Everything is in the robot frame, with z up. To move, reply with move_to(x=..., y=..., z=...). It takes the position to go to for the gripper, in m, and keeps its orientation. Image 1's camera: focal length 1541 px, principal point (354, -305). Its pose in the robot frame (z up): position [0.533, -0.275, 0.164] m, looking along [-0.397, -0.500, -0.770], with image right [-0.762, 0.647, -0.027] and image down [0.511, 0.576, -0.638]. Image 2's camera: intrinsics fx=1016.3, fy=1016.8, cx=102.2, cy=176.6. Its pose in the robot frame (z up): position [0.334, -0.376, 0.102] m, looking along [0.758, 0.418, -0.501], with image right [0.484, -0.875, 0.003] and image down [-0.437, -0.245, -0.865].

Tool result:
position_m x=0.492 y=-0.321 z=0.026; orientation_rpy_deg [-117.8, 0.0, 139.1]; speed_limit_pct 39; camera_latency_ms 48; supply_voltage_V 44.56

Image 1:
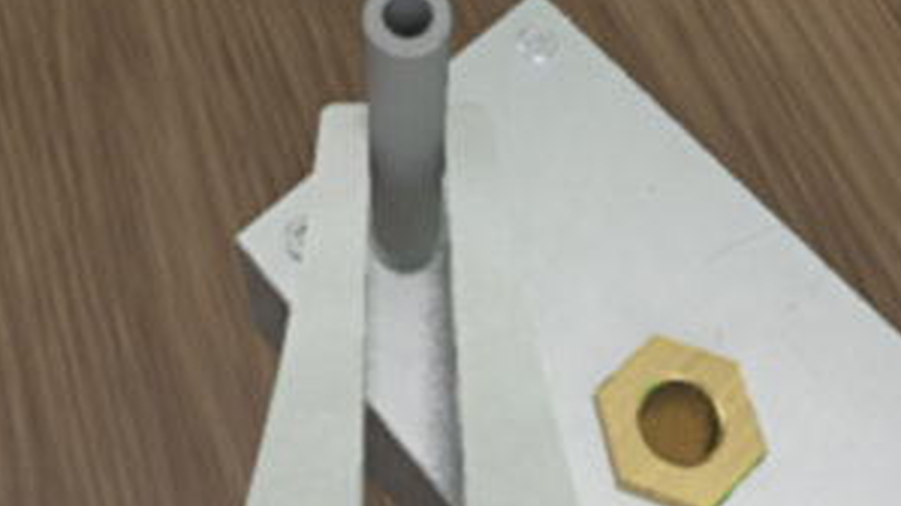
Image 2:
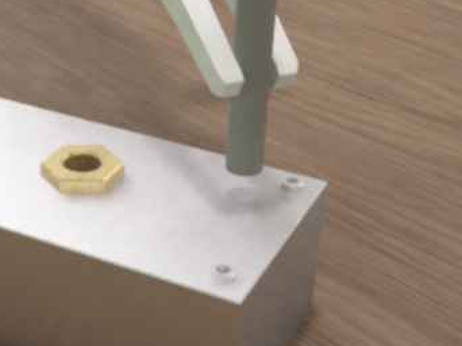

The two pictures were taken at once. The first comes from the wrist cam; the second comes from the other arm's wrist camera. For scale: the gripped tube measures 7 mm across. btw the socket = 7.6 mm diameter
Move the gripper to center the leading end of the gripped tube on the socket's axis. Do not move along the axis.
move_to(x=0.484, y=-0.290, z=0.026)
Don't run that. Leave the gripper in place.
move_to(x=0.492, y=-0.321, z=0.026)
